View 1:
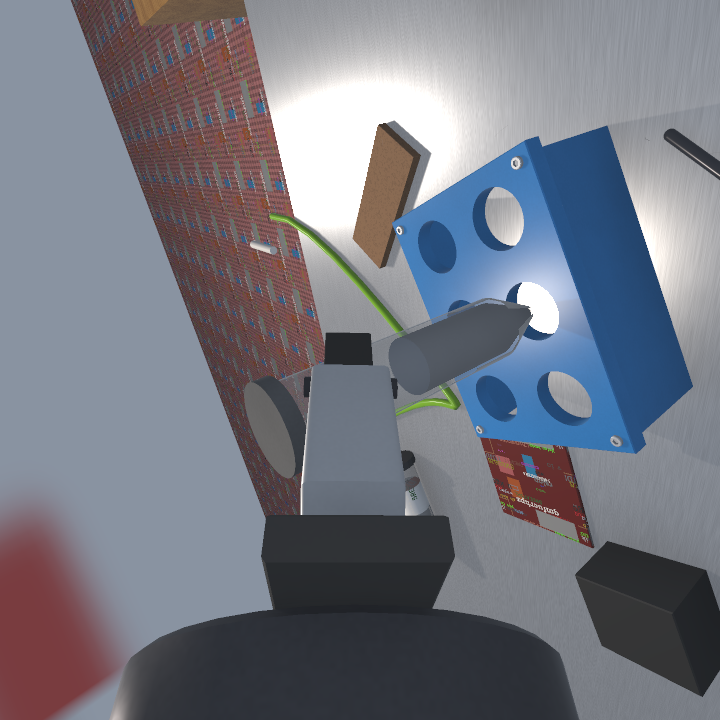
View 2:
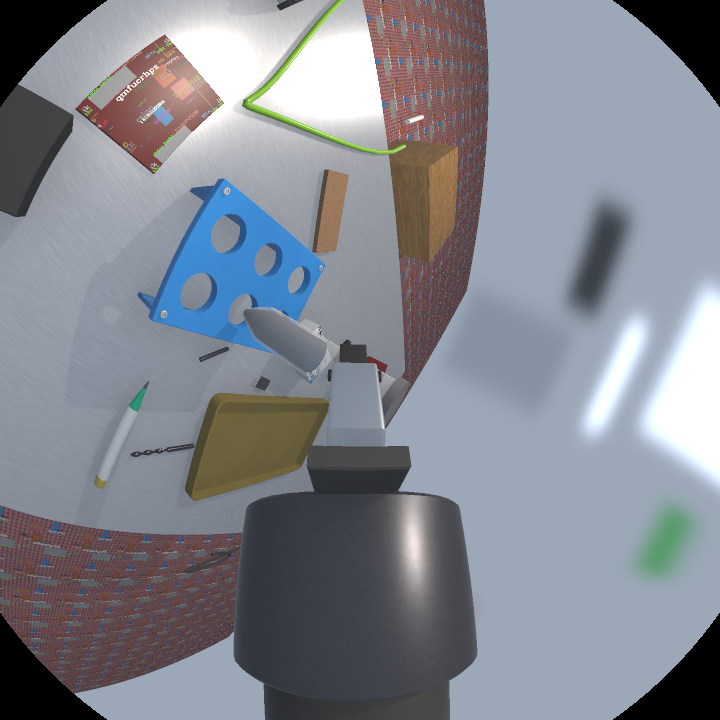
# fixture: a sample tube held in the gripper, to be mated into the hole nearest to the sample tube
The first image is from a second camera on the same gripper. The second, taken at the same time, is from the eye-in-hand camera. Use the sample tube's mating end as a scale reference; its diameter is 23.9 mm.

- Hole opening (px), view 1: [530, 311]
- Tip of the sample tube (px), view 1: [526, 312]
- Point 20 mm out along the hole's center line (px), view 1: [498, 330]
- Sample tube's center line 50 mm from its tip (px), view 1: [439, 352]
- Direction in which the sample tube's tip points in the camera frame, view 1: [0.79, -0.33, 0.51]
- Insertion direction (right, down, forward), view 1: [0.79, -0.41, 0.45]
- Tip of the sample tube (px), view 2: [245, 311]
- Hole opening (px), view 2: [243, 311]
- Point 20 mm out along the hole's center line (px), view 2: [261, 321]
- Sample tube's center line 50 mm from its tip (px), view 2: [296, 345]
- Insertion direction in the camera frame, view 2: [-0.82, -0.42, 0.39]
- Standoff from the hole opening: 2 mm
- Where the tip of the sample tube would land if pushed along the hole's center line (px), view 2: [244, 311]
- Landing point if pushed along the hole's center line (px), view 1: [529, 311]
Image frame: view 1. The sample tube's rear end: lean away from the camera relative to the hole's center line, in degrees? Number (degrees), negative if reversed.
-4.4
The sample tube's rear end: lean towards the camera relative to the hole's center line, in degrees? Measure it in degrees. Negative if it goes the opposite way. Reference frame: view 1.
+4.4
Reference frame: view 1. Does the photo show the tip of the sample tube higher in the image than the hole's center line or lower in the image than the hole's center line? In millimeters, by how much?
0 mm
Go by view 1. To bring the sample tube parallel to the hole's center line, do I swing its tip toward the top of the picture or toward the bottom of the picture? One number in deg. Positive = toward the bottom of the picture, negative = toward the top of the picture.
-3.4
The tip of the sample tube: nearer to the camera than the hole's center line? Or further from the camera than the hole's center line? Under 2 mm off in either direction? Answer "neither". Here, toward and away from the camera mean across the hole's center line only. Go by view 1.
neither
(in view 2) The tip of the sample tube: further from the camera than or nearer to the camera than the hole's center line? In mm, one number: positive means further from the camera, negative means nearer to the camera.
0
